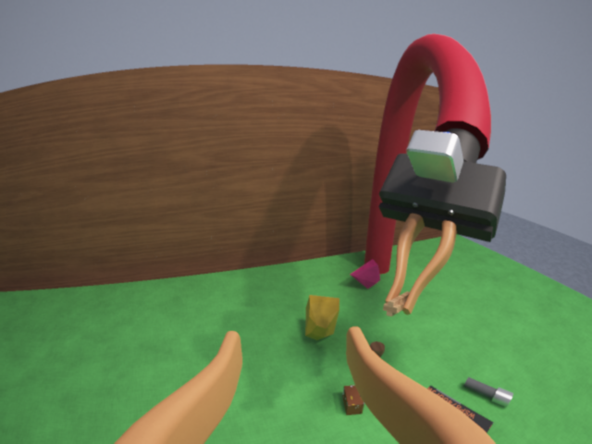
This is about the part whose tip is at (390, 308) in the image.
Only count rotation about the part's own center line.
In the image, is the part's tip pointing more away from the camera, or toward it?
toward
